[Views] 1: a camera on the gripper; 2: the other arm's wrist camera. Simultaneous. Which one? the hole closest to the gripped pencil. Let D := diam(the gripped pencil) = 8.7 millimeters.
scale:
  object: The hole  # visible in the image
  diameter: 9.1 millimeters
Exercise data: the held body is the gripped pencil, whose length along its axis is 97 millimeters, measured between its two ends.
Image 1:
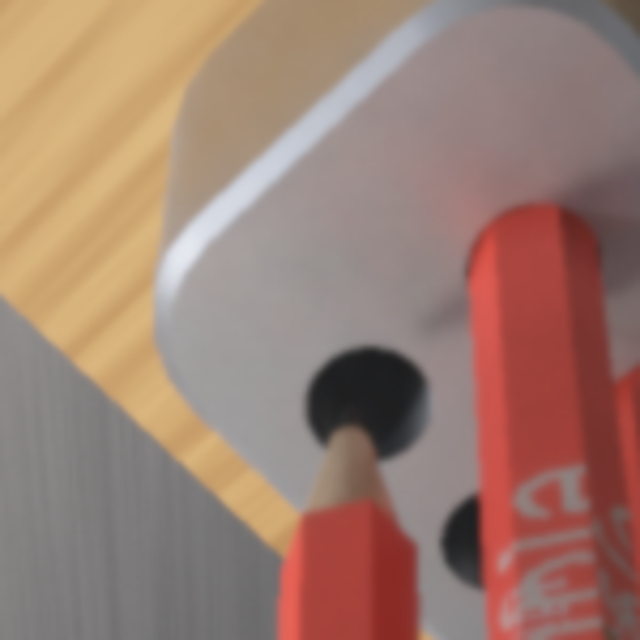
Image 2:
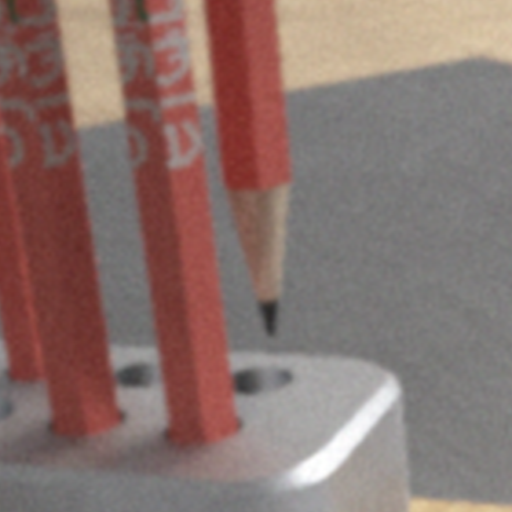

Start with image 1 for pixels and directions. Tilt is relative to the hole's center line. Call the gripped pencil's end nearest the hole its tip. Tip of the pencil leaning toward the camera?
No

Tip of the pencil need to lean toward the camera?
Yes

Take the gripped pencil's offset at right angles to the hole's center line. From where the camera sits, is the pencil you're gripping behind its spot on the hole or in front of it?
In front

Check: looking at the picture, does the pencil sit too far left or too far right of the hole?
Too far left

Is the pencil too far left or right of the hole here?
left

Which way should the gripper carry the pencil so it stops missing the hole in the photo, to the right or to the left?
It should carry it to the right.
